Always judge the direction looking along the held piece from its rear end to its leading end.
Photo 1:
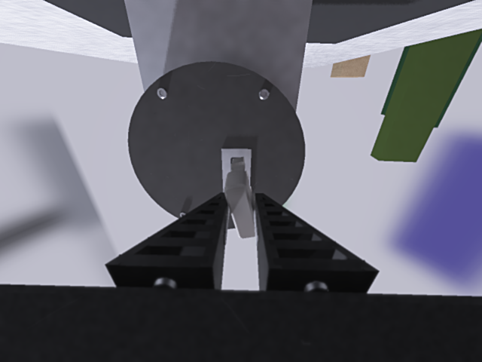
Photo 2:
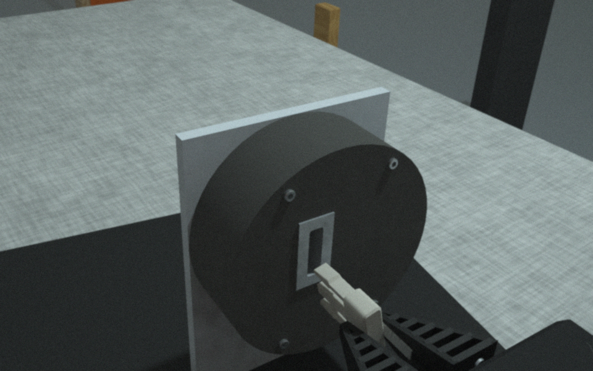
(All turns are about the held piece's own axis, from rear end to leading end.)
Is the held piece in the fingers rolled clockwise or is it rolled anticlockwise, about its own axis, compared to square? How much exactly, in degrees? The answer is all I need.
anticlockwise, 13.6°
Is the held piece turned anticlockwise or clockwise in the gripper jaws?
anticlockwise
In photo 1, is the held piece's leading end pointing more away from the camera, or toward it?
away
